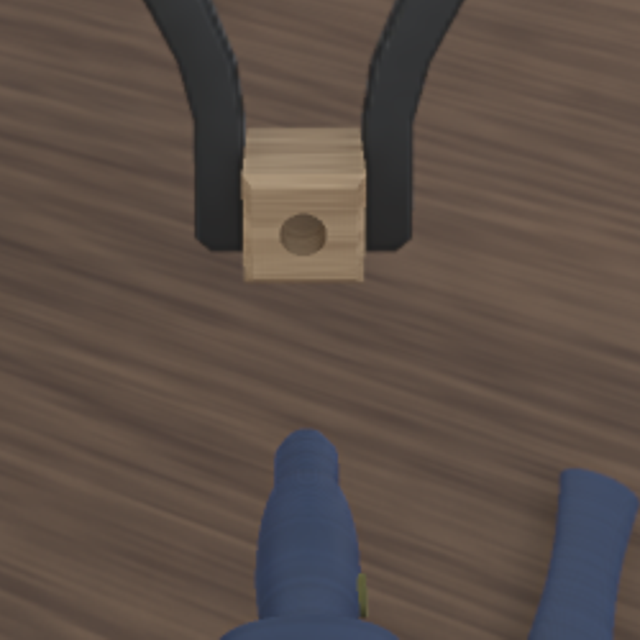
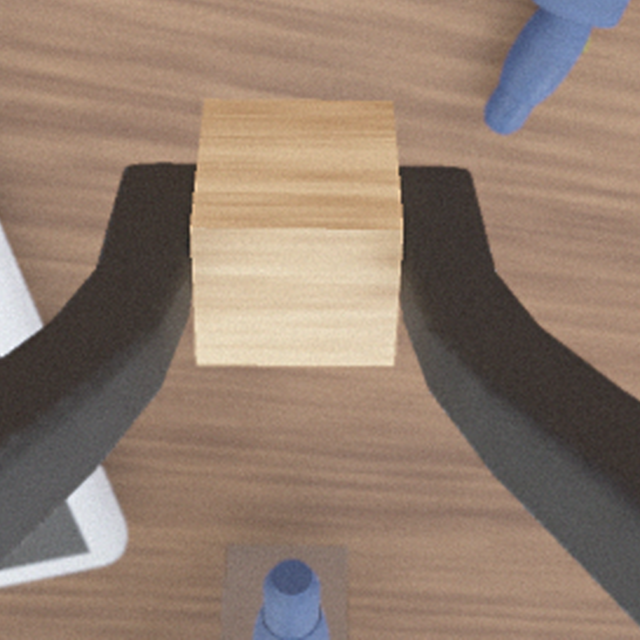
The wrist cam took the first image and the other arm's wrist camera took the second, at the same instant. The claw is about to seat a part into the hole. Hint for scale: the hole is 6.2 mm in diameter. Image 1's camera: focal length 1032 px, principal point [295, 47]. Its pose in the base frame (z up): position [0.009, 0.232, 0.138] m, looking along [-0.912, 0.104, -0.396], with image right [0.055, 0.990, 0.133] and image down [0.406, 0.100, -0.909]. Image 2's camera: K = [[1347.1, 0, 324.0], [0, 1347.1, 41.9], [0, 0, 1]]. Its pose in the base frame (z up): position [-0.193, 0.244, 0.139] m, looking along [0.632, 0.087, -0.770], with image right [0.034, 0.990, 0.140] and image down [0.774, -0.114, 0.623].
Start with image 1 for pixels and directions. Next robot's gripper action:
It's lined up and straight, so slide it straight in.
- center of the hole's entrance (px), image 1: [303, 235]
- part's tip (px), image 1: [306, 447]
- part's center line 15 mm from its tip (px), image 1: [308, 578]
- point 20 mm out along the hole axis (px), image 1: [304, 326]
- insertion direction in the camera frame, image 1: [0.00, -0.33, 0.94]
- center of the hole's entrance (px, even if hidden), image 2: [294, 303]
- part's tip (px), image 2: [291, 576]
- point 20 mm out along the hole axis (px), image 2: [293, 455]
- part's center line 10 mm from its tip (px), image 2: [290, 632]
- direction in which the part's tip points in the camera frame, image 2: [0.02, -0.82, -0.57]
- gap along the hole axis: 39.2 mm
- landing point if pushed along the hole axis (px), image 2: [294, 303]
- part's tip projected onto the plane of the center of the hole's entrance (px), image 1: [303, 235]
